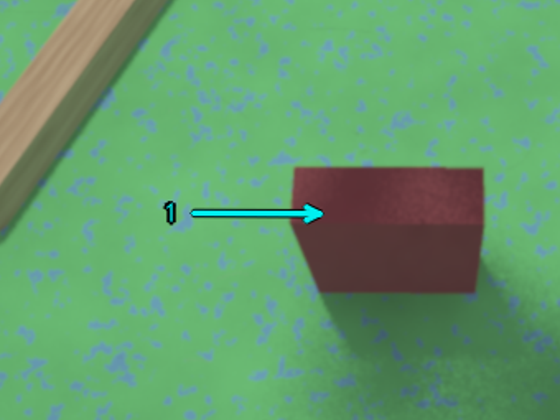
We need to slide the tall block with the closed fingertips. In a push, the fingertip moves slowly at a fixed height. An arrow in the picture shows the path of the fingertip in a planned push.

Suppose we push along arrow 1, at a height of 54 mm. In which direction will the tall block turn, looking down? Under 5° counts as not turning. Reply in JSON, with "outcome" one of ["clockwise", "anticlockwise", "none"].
{"outcome": "none"}
